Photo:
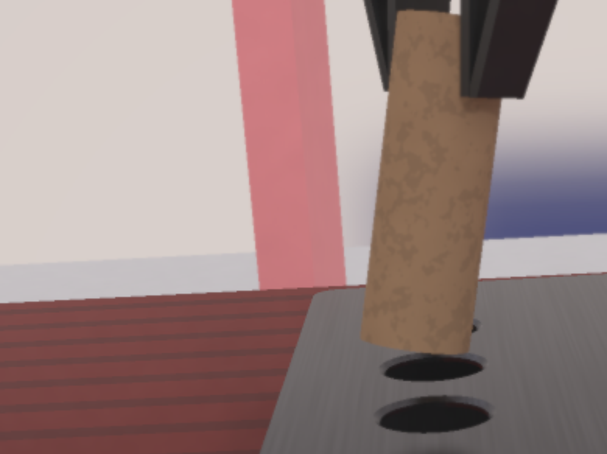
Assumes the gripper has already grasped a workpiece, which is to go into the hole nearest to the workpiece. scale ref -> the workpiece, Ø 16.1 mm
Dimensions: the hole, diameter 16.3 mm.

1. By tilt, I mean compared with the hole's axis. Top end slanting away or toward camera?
away
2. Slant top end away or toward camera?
toward
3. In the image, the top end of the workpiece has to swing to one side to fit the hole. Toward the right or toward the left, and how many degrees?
Toward the left, 10°
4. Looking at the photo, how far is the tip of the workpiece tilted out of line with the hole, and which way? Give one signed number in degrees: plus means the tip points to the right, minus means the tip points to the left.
-10°
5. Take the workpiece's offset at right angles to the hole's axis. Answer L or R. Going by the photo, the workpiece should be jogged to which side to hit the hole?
R
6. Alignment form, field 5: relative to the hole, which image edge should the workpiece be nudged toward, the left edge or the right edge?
Right edge
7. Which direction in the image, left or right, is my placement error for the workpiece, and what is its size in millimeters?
Left, 2 mm
